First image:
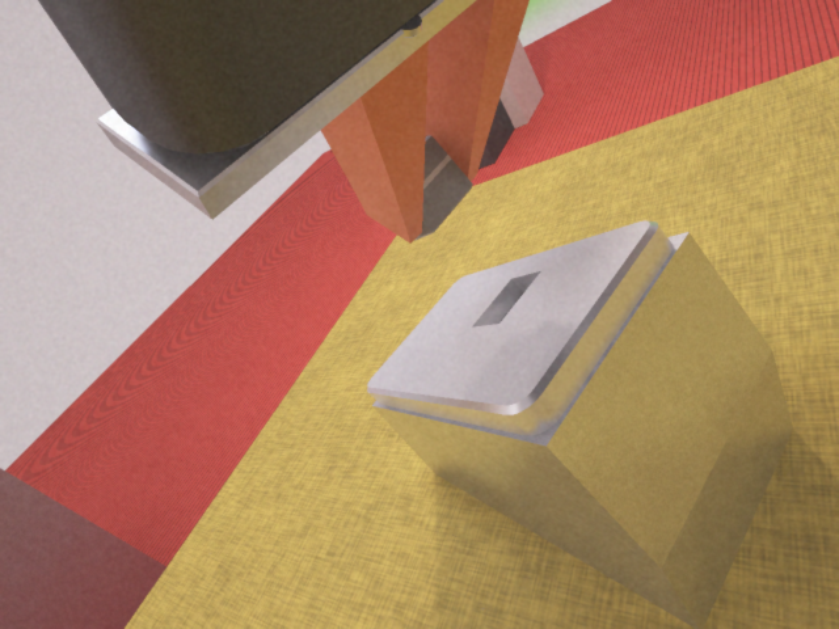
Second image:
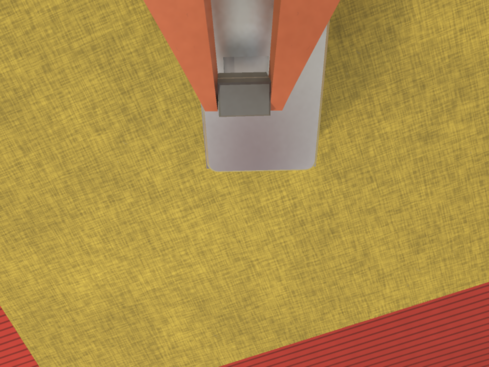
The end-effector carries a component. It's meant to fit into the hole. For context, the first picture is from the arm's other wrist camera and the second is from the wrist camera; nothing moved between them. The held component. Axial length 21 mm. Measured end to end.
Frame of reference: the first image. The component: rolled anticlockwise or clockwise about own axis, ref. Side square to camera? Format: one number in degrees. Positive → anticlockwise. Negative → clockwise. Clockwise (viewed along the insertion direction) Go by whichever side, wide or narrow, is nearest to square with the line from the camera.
+30

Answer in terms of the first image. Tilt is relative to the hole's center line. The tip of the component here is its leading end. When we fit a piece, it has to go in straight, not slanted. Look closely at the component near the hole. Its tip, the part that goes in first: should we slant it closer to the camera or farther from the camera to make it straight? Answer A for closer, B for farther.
A

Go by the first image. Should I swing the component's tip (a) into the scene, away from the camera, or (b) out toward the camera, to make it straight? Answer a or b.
b

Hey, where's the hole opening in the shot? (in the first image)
(505, 299)

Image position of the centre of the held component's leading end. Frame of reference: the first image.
(443, 214)

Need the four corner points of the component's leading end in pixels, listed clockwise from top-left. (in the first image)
(451, 198), (471, 188), (434, 232), (415, 240)

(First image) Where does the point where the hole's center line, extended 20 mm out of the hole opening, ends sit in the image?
(467, 255)

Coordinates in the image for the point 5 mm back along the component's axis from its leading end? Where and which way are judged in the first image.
(432, 203)

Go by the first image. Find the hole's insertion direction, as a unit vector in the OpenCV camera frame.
[0.66, 0.70, 0.25]

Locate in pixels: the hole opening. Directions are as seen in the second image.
(246, 72)

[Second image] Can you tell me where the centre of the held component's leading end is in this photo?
(242, 87)

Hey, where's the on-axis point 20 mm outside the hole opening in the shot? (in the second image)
(246, 82)

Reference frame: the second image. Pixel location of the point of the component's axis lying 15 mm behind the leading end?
(243, 96)

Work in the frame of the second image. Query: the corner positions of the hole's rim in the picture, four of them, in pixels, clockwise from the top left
(223, 57), (268, 56), (268, 87), (224, 88)

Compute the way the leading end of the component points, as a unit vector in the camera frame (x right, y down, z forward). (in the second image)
[-0.05, -0.48, 0.88]

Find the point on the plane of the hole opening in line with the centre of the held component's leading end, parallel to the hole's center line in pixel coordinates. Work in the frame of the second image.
(242, 69)

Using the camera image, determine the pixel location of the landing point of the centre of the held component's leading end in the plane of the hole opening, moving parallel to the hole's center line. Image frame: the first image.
(512, 294)

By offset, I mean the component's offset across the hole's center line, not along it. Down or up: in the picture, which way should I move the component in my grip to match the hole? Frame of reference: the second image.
down

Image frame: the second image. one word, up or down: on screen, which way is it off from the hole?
up
